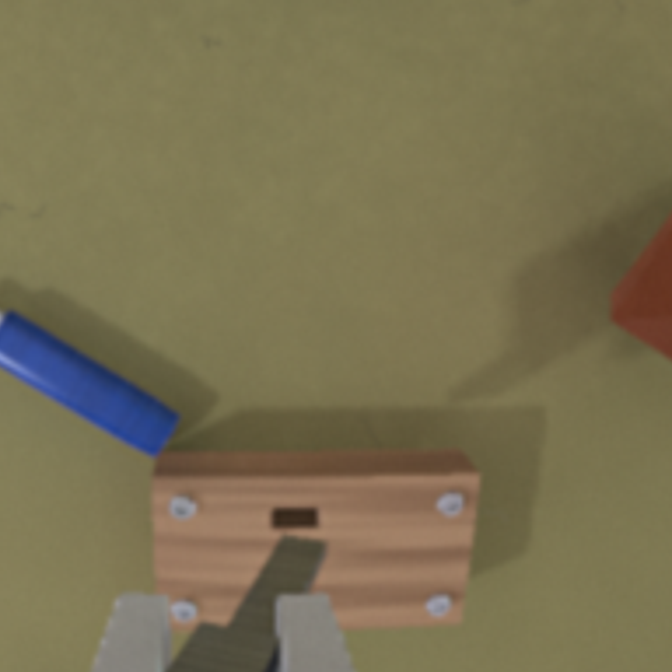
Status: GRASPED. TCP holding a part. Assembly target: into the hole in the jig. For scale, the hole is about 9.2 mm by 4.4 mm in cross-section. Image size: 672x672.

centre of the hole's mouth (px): (296, 518)
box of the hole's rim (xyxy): [271, 507, 321, 529]
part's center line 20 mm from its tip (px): (269, 609)
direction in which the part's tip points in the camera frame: [0.35, -0.28, 0.89]
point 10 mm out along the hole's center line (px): (301, 543)
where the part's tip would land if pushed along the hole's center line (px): (297, 509)

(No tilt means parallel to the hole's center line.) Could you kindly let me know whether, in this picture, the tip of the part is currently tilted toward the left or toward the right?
The tip is tilted toward the right.

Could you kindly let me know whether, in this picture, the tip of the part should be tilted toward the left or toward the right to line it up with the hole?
The tip should be tilted toward the left.

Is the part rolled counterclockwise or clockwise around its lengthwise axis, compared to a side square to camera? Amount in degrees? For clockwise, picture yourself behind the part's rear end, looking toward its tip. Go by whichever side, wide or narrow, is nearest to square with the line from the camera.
22° counterclockwise

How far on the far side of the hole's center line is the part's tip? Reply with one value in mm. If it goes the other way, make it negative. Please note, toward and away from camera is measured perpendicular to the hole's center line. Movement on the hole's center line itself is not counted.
-1.8

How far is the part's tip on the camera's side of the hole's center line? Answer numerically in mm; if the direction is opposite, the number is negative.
1.8
